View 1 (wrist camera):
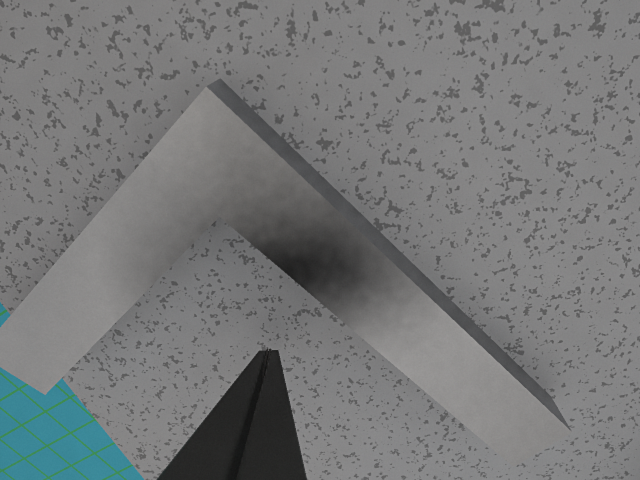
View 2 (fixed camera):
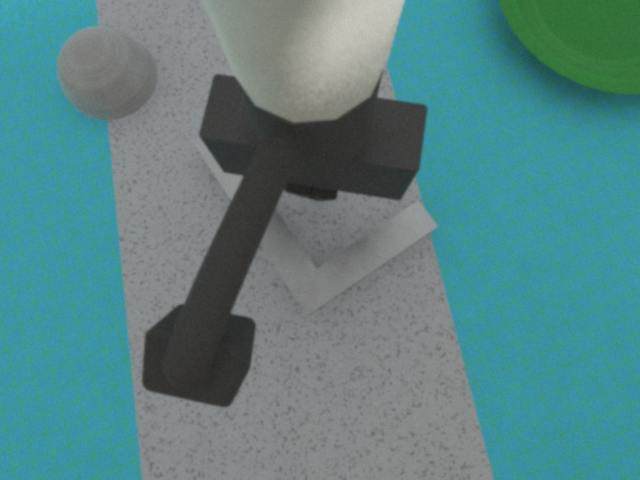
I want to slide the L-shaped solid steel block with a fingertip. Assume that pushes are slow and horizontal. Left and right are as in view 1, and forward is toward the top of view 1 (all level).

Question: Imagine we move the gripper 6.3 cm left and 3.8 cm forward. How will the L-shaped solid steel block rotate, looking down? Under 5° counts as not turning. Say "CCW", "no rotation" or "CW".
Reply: CW

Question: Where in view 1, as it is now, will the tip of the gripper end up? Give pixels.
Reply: (37, 248)

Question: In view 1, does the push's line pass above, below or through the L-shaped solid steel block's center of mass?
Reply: Below it

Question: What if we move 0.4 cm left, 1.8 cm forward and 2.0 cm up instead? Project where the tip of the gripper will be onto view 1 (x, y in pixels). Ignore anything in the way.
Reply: (243, 352)

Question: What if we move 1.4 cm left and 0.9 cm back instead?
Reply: (227, 381)
